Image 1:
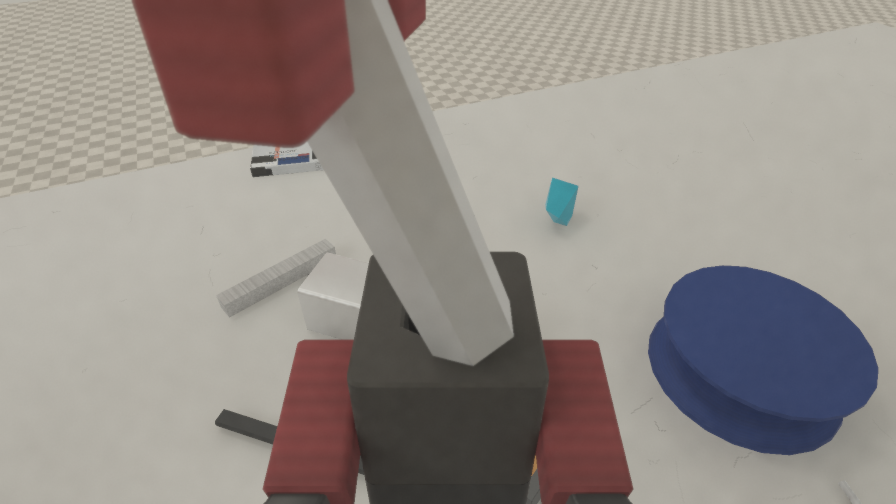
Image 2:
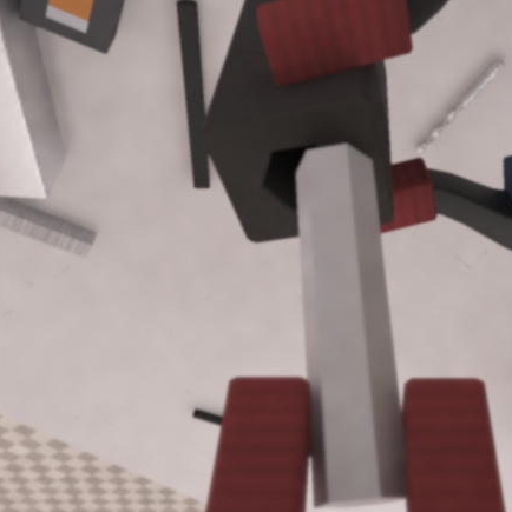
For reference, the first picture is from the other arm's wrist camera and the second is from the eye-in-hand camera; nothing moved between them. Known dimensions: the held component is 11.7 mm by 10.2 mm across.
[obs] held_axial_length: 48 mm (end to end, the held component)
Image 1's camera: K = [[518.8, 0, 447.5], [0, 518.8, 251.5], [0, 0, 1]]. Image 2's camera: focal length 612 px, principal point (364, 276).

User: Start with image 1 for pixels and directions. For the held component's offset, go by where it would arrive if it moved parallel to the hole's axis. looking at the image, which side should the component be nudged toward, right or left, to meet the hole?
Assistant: left
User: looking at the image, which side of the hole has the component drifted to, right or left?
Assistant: right
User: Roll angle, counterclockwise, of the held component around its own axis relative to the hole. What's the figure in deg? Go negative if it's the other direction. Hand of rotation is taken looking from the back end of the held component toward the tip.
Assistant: -1
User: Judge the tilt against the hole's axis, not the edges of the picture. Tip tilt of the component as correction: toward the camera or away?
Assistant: As correction, the tip should be tilted 2° toward the camera.
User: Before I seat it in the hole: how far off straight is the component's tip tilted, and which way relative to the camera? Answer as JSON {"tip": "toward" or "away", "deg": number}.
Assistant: {"tip": "away", "deg": 2}
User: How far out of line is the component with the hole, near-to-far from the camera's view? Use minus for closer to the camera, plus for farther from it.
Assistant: -6 mm
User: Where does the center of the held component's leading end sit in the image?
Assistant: (471, 327)
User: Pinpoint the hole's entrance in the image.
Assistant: (447, 307)
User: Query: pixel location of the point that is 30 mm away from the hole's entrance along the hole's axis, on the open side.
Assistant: (447, 87)
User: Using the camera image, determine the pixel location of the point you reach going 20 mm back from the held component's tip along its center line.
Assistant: (408, 199)
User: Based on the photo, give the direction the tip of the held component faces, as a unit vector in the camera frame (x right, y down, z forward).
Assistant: [0.34, 0.73, 0.59]
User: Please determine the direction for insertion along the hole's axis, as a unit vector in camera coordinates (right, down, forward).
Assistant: [0.00, 0.80, 0.61]
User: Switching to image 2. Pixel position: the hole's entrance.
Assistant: (303, 179)
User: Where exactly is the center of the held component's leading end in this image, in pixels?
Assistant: (333, 166)
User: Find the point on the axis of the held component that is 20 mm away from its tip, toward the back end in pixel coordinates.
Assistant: (344, 288)
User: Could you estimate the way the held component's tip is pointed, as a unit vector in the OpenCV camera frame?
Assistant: [-0.09, -0.91, 0.41]
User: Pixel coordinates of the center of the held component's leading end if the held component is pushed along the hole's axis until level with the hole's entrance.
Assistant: (334, 158)
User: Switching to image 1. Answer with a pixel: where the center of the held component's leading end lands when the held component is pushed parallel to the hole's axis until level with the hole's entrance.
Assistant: (471, 339)
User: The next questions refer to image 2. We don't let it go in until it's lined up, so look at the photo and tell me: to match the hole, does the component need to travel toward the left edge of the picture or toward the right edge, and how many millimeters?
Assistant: Toward the left edge, 5 mm
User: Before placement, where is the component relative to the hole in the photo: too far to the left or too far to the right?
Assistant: It's too far to the right.
